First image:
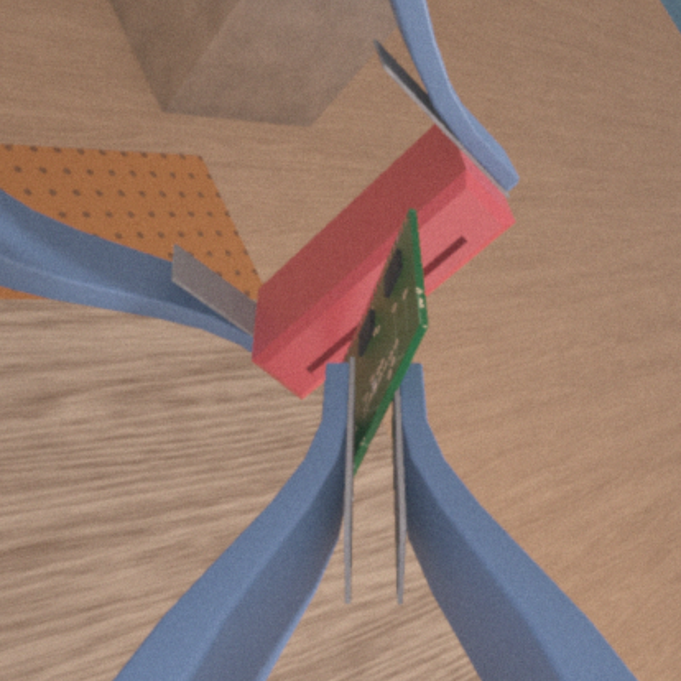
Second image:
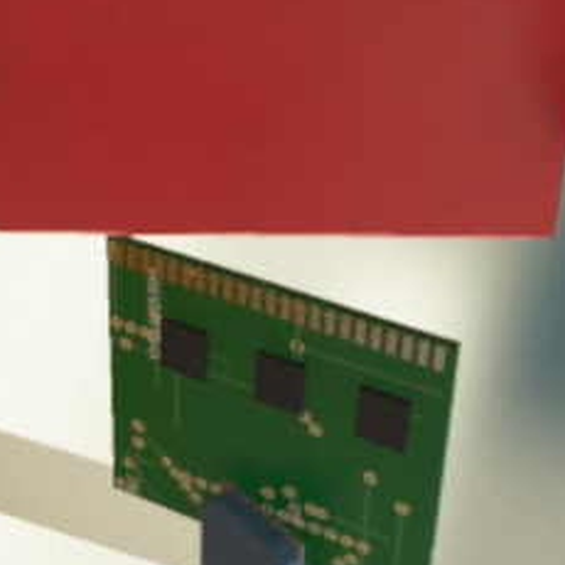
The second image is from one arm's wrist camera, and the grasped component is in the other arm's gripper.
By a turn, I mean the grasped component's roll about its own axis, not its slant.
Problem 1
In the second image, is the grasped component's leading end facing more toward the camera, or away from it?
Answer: Toward

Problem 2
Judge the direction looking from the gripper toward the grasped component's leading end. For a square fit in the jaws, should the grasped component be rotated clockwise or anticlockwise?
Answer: Anticlockwise

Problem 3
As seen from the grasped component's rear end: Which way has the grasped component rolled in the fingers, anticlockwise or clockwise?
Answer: Clockwise

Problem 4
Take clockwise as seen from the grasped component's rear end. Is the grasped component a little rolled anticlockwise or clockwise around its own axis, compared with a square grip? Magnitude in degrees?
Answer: 21 degrees clockwise

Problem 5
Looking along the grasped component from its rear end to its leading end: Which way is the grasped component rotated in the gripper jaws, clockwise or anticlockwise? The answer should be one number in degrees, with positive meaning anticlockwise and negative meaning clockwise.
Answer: -21
